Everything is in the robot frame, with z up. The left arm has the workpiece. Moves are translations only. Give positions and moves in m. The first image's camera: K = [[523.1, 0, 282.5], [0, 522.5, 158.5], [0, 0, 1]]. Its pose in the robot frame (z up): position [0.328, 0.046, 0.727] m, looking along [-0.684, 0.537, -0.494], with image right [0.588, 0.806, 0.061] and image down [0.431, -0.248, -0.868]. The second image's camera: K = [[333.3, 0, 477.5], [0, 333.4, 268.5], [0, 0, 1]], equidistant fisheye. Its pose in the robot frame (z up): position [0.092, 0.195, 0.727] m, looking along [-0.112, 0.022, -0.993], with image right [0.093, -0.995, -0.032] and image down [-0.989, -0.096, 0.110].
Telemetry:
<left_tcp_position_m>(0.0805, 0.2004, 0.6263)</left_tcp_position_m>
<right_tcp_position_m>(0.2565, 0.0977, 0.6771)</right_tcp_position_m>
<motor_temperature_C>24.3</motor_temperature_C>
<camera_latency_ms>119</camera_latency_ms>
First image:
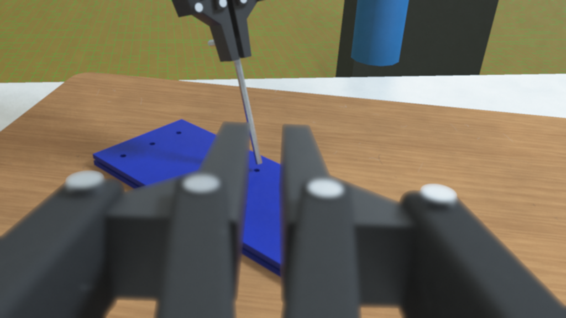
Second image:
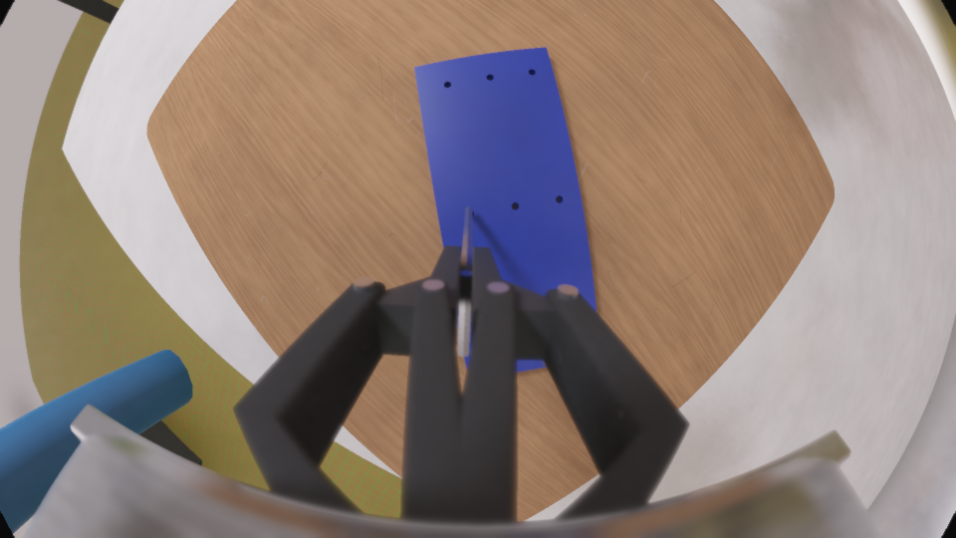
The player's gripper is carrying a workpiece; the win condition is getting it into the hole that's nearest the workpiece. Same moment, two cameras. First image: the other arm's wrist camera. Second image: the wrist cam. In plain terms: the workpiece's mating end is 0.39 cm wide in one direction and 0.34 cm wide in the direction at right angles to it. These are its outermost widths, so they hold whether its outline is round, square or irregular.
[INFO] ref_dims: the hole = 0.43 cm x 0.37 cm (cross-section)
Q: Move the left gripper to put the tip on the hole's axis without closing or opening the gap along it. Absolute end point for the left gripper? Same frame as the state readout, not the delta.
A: (0.0788, 0.1999, 0.6263)
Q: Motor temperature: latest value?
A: 24.3 C
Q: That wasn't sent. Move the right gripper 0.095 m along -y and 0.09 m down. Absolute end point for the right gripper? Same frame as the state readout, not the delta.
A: (0.2565, 0.0027, 0.5871)
